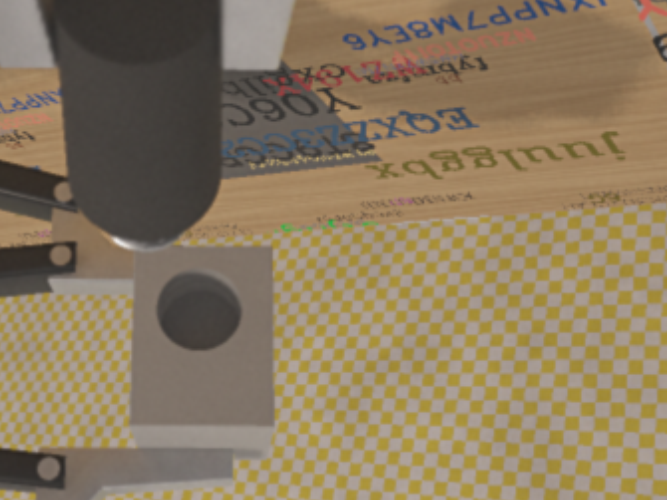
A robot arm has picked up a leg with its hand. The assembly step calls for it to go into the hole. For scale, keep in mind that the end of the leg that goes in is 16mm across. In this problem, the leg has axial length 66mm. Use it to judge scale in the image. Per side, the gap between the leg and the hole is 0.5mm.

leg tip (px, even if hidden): (146, 206)
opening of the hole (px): (199, 308)
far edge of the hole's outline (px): (194, 268)
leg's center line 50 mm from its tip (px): (139, 59)
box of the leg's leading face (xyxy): [101, 165, 191, 249]
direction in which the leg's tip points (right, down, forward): [-0.04, 0.34, 0.94]
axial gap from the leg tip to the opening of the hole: 49 mm
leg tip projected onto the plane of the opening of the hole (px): (161, 294)

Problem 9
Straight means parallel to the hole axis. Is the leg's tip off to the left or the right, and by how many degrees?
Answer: The left, 2°

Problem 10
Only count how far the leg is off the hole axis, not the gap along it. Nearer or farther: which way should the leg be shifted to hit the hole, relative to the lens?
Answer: Nearer

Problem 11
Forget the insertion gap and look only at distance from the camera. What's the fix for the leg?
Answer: Move it toward the camera.
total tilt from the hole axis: 2°
